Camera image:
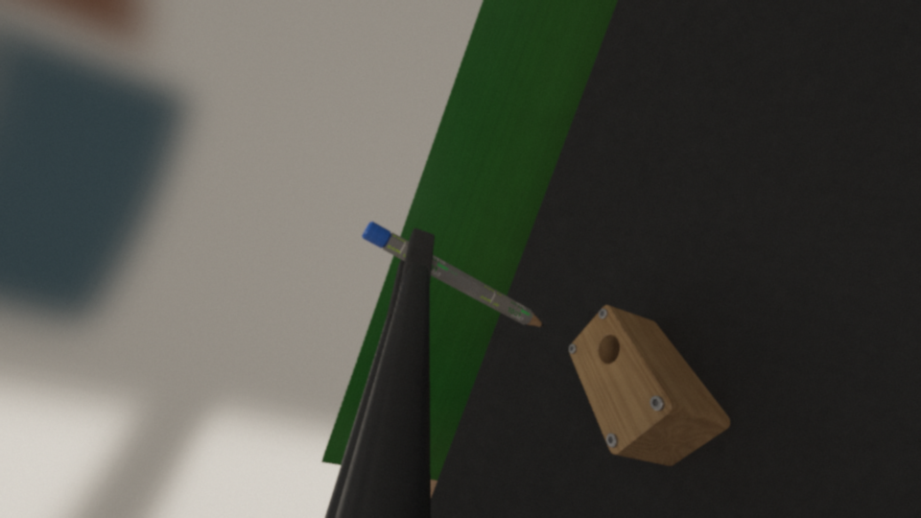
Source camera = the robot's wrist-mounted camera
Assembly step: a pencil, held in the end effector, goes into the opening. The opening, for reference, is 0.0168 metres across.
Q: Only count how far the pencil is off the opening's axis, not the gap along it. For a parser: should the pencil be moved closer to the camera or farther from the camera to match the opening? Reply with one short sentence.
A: It should be moved closer to the camera.
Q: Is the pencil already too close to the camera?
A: No
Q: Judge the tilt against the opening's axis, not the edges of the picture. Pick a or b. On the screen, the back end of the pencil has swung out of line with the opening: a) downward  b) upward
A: b
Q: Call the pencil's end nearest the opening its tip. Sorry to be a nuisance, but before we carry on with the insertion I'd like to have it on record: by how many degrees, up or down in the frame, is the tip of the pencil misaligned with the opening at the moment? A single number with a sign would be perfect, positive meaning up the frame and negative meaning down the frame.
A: -9°
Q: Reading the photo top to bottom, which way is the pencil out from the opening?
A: Toward the top
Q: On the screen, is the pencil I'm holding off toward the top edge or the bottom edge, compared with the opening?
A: top
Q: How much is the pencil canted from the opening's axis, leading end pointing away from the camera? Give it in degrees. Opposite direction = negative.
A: +7
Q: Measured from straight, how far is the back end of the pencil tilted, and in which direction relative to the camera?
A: 7°, toward the camera
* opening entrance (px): (607, 348)
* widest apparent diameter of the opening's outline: 29 px
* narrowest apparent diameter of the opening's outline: 21 px
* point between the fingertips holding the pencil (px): (416, 250)
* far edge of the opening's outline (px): (597, 345)
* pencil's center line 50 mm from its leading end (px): (471, 287)
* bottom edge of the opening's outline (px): (604, 362)
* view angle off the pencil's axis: 52°
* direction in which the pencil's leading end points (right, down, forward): [0.81, 0.47, 0.35]
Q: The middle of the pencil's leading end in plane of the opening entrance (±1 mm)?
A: no
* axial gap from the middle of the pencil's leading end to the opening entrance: 43 mm
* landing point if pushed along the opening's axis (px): (606, 345)
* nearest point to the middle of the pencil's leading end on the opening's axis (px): (544, 329)
